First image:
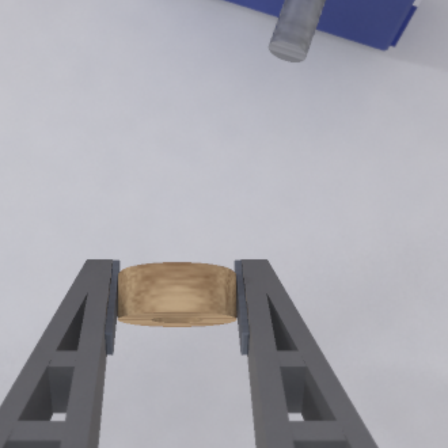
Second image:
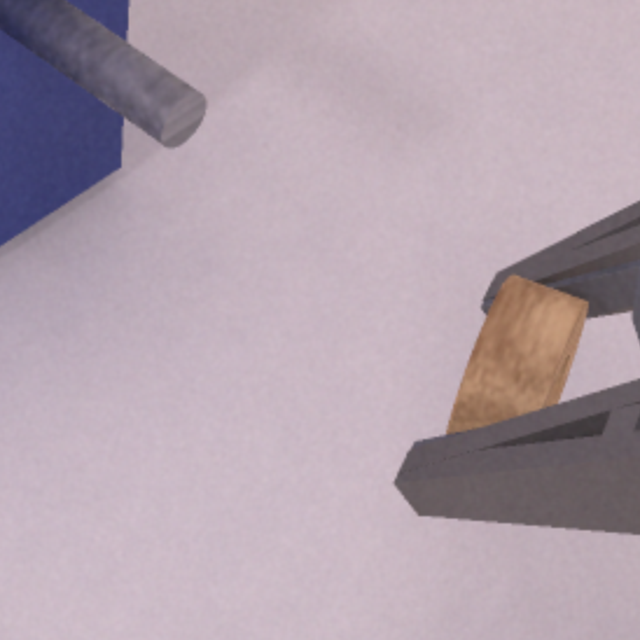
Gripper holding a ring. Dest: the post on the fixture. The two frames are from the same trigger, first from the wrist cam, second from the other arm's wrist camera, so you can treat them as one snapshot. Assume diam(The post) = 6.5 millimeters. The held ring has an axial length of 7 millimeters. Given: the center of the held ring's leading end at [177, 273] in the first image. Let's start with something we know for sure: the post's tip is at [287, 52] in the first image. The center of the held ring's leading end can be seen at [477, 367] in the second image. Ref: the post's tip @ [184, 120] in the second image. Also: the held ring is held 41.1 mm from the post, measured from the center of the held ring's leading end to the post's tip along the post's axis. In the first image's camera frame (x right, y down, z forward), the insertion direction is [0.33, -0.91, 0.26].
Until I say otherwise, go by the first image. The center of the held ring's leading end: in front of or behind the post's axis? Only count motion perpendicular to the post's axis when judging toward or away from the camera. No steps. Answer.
In front
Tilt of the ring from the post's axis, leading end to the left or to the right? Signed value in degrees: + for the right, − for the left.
-20
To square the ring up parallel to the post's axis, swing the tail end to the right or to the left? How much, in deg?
20° left
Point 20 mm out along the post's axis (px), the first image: [249, 160]
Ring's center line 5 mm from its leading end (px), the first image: [177, 305]
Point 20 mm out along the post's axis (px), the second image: [333, 224]
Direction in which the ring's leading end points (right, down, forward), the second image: [-0.90, -0.32, 0.29]
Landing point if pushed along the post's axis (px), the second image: [151, 135]
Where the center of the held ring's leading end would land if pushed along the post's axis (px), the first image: [260, 40]
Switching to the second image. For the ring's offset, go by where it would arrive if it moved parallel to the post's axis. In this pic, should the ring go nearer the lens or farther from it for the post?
Farther
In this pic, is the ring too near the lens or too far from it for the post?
Too near
